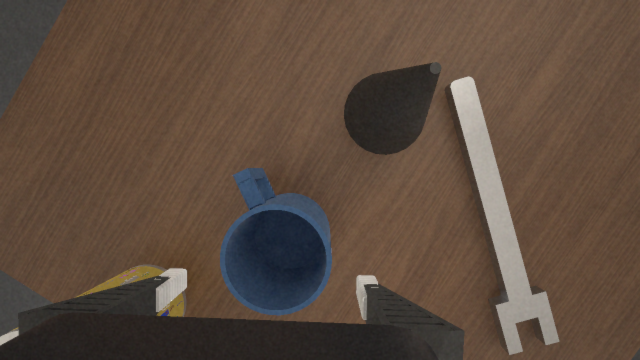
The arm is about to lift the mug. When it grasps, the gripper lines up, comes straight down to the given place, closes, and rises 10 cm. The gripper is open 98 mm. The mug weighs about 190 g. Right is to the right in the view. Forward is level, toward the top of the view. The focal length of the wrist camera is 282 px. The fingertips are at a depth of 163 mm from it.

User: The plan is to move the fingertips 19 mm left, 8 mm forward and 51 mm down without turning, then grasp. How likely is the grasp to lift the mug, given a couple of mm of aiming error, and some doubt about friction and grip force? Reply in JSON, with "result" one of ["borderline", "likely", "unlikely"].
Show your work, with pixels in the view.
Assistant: Open fingertips: (194, 242) and (323, 246)
Their height above the table: 57 mm
Way in: a finger hits the mug at (326, 265).
Answer: {"result": "unlikely"}

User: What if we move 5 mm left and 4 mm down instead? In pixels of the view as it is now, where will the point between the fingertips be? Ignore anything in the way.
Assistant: (263, 279)

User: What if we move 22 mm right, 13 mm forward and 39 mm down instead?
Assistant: (312, 242)

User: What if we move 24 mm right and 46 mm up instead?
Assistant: (307, 327)

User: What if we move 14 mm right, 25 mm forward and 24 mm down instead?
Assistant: (298, 229)
